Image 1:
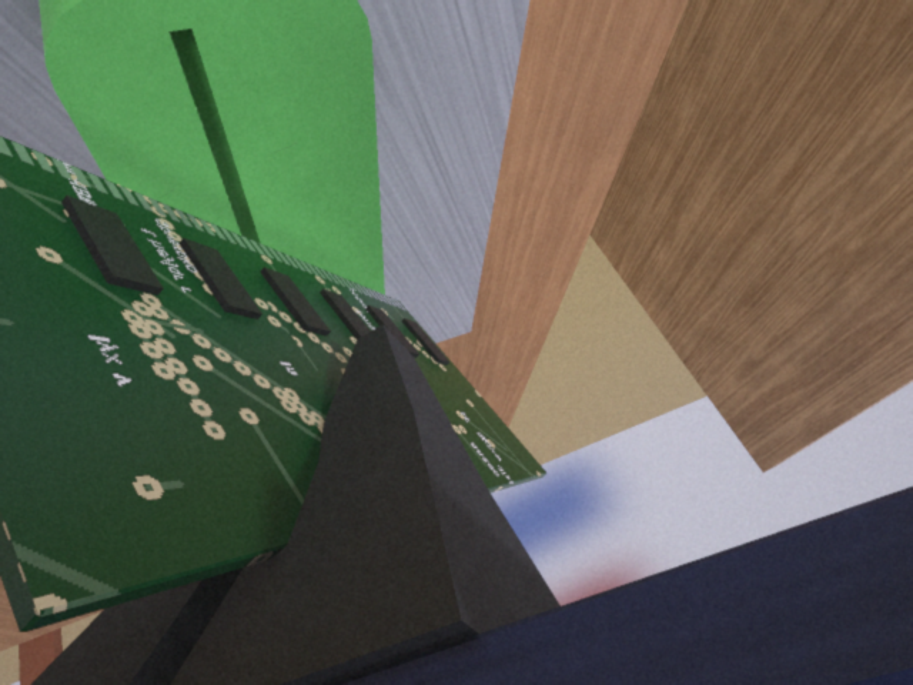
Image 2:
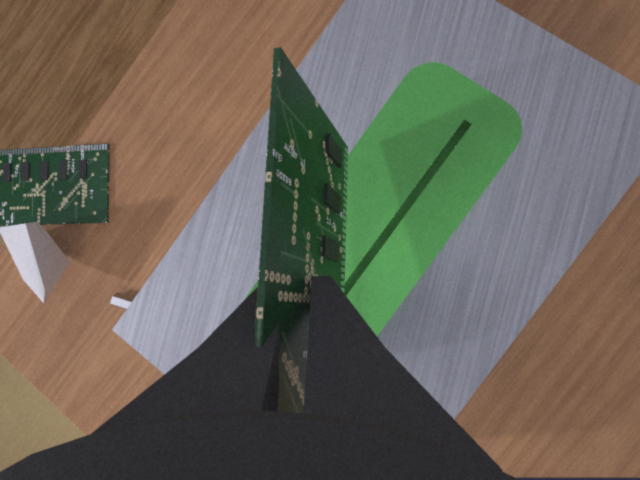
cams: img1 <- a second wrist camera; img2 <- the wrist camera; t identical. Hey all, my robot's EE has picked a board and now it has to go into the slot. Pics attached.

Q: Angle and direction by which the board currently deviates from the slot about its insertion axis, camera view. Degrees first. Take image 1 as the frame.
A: 36° counterclockwise
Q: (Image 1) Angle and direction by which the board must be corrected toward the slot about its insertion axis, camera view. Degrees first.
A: 36° clockwise
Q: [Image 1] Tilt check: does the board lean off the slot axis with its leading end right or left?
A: Left
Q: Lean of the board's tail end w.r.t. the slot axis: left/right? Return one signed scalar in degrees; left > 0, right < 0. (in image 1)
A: -14
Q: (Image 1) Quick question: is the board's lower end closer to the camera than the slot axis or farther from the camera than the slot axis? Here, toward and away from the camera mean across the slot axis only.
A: Closer
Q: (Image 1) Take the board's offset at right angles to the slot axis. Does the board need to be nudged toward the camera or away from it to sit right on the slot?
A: Away from it
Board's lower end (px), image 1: (248, 242)
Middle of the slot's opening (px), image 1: (260, 266)
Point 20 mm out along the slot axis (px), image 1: (285, 344)
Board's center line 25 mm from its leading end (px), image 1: (330, 351)
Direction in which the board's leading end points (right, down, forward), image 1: [-0.61, -0.69, 0.39]
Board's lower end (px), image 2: (341, 296)
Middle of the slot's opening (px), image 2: (381, 240)
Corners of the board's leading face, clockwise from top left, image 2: (343, 154), (348, 154), (340, 460), (334, 459)
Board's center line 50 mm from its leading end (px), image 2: (267, 284)
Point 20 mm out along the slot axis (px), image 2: (382, 238)
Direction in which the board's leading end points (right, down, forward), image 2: [0.32, 0.19, 0.93]
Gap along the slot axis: 13 mm
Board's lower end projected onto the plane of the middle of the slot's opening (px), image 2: (345, 291)
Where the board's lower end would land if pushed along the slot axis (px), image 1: (231, 188)
